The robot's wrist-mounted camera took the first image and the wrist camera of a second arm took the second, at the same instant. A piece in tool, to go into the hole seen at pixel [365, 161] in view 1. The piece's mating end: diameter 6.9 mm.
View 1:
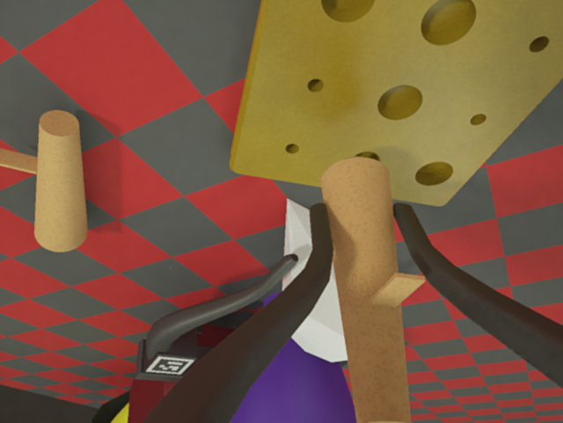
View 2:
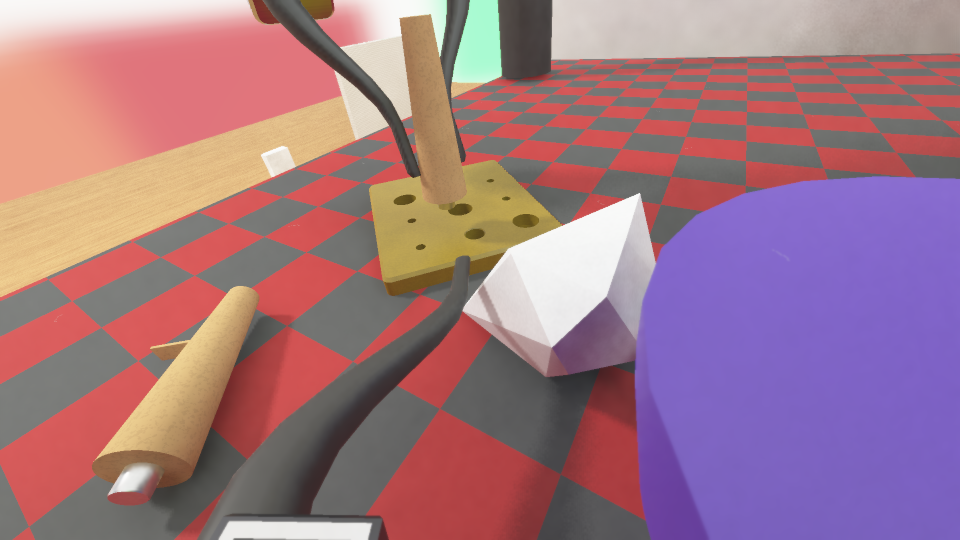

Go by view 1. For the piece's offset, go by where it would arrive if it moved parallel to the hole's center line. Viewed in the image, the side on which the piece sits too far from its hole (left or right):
Left
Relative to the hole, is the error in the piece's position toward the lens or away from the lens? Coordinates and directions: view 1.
Toward the lens
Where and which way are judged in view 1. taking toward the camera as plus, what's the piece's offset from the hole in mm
+11 mm
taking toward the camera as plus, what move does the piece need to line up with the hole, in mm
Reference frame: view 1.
-11 mm
